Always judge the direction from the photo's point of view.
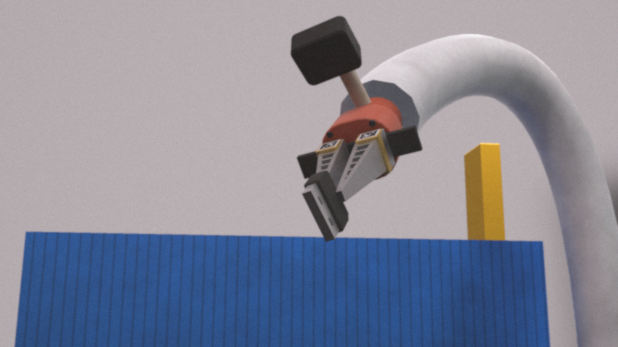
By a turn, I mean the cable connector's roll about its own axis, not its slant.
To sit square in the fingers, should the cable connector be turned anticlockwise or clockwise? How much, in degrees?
6 degrees clockwise
